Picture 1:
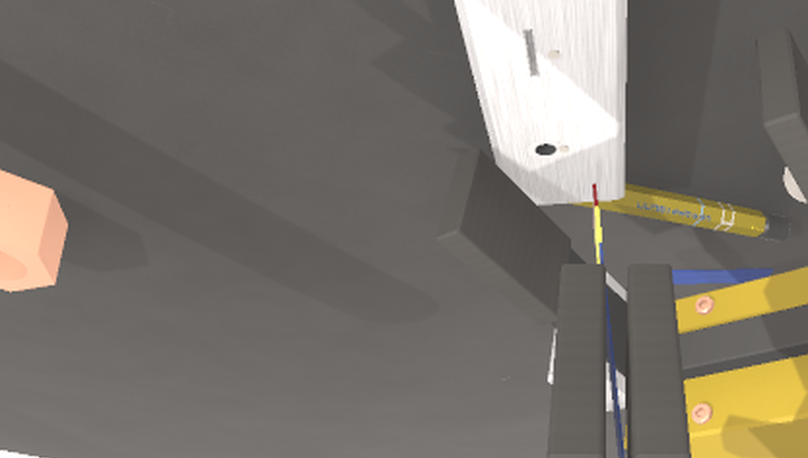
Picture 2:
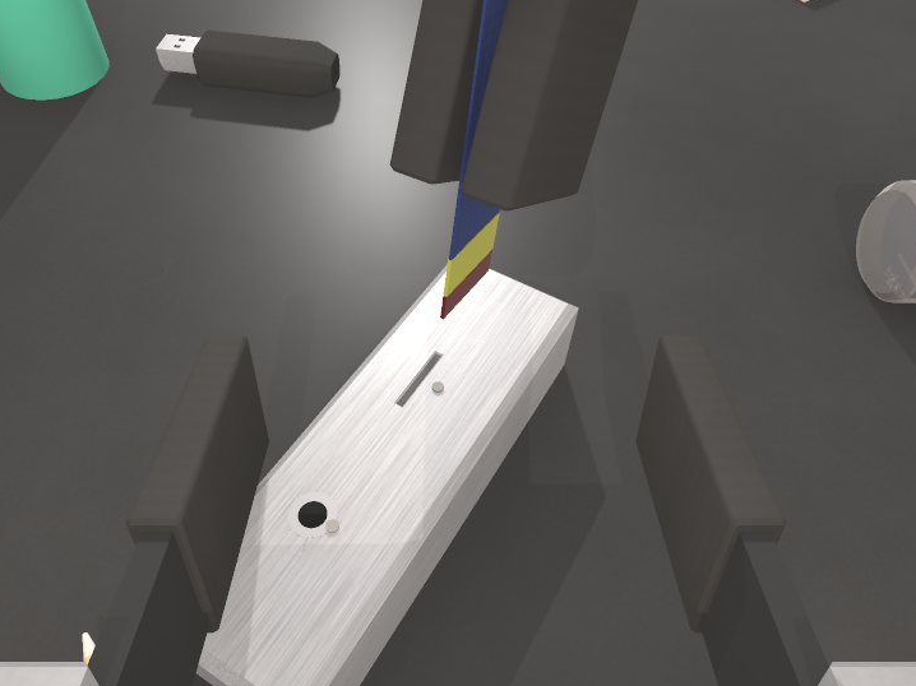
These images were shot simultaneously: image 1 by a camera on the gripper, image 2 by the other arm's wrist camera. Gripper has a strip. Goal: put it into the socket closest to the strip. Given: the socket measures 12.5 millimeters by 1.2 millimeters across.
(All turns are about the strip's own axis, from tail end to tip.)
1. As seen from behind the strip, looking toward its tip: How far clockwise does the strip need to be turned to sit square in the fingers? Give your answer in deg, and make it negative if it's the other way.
0.0
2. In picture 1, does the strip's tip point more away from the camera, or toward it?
Away
